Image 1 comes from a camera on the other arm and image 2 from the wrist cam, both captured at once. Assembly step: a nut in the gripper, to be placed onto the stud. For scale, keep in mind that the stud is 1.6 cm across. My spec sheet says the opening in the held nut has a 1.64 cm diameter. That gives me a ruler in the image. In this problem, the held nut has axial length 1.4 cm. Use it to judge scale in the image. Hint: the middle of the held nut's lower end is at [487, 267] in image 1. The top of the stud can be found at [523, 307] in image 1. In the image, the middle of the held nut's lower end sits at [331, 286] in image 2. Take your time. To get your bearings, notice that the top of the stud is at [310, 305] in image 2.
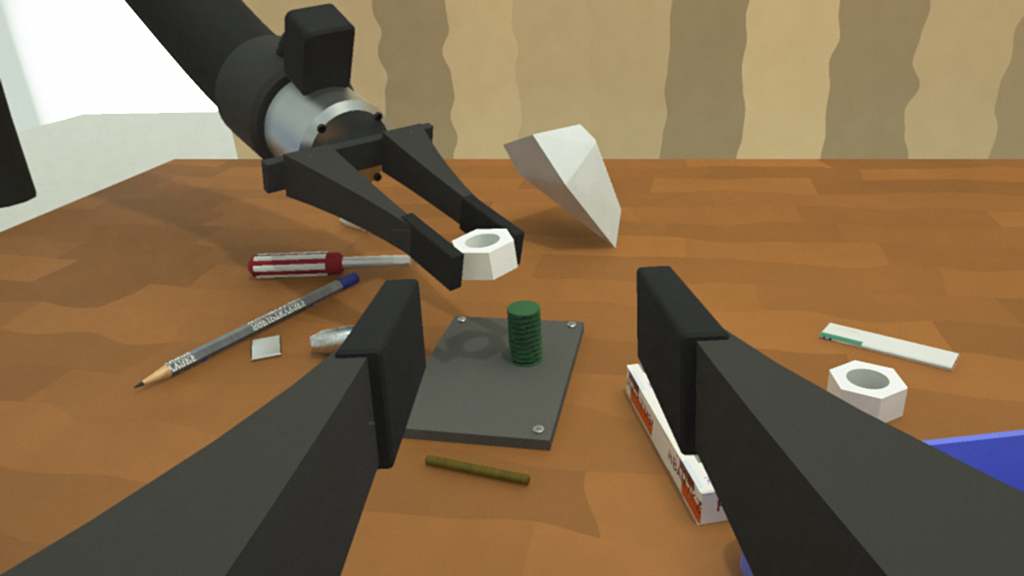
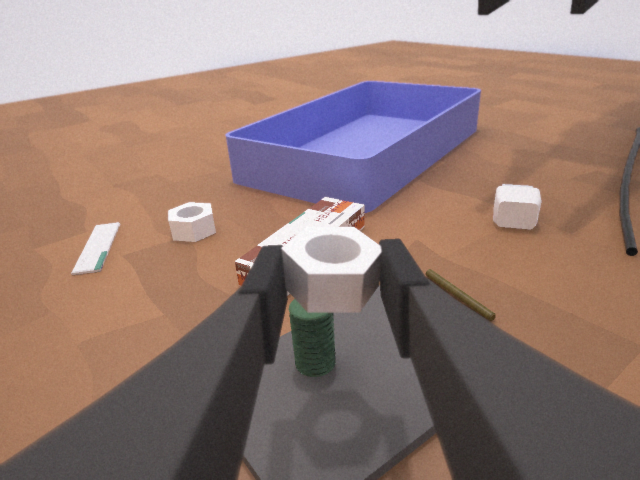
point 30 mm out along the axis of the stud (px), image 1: [519, 246]
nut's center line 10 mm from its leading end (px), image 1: [483, 247]
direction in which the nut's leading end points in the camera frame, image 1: [0.14, 0.88, 0.44]
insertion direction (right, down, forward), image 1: [0.06, 0.91, 0.42]
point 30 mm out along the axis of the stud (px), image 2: [304, 229]
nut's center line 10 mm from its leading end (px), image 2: [332, 258]
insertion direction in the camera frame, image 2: [0.06, 0.86, 0.51]
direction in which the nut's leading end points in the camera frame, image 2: [-0.03, 0.85, 0.53]
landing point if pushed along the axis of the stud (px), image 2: [333, 331]
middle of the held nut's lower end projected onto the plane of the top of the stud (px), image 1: [490, 303]
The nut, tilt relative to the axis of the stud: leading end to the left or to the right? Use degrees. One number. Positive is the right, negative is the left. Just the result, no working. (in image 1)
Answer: 5
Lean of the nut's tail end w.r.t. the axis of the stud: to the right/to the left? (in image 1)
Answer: left
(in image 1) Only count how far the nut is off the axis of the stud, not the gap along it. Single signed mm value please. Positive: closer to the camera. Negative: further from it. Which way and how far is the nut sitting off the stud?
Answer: -7
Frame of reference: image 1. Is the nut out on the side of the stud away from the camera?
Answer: Yes
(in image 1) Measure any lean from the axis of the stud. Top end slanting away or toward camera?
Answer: toward
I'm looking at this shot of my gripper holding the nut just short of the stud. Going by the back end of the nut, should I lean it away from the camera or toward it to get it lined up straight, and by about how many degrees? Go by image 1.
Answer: Away from the camera, 2°
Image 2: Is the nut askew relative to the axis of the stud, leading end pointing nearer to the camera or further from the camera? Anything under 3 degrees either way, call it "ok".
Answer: ok
